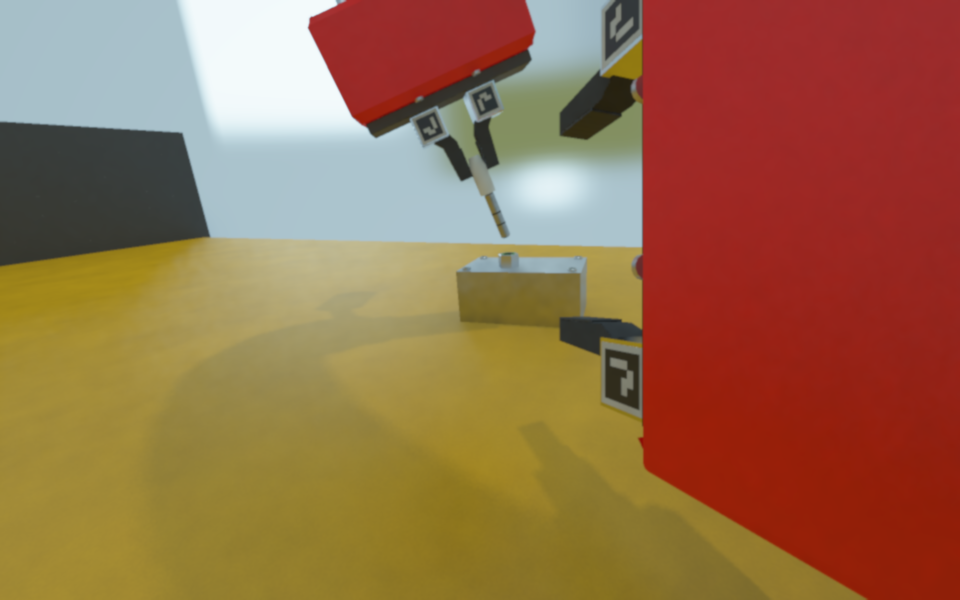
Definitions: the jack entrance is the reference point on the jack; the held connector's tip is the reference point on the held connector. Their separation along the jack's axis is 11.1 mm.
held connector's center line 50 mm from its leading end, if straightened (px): (502, 155)
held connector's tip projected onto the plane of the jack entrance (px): (507, 254)
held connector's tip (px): (506, 237)
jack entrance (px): (508, 253)
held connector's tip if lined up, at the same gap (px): (507, 236)
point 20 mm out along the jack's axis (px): (506, 222)
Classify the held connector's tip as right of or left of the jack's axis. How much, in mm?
left, 0.8 mm
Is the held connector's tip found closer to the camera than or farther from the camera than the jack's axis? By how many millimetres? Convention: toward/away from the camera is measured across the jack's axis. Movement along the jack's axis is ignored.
Can't tell exactly from this view: somewhere between 6.0 mm closer and 9.0 mm farther. A closer look or another angle would help.
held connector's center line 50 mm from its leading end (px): (475, 161)
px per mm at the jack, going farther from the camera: 0.3
